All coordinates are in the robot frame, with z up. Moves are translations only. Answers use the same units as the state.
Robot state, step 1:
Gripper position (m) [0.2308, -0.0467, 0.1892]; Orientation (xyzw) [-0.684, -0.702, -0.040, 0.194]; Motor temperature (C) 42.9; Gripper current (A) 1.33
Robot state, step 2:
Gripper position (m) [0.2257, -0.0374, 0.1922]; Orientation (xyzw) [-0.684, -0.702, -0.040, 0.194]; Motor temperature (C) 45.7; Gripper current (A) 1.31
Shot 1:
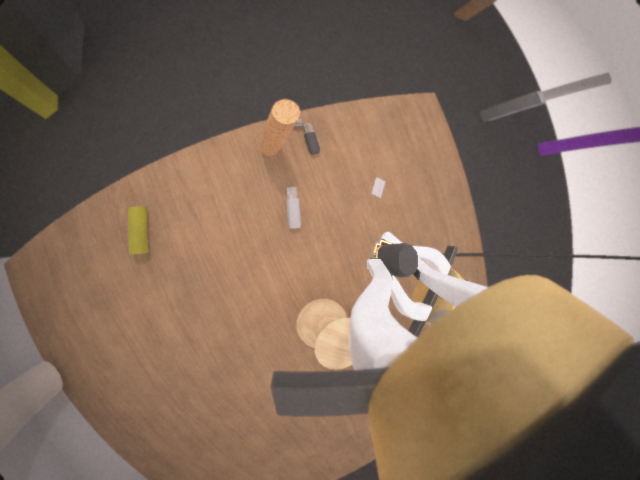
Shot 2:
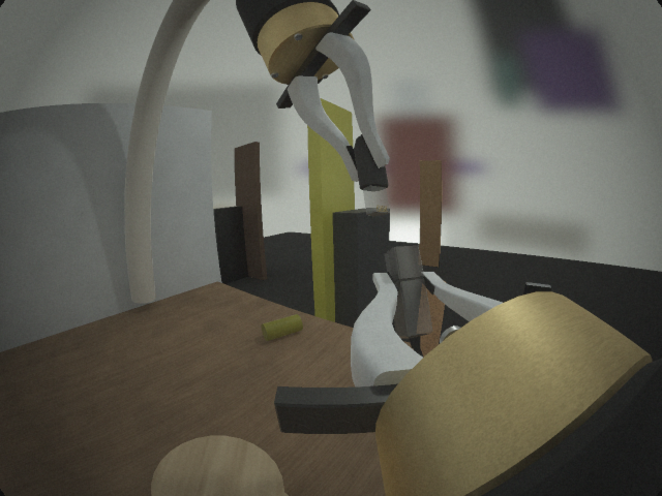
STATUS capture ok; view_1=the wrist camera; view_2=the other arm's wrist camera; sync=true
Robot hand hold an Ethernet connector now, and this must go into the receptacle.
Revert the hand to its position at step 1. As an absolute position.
[0.2308, -0.0467, 0.1892]
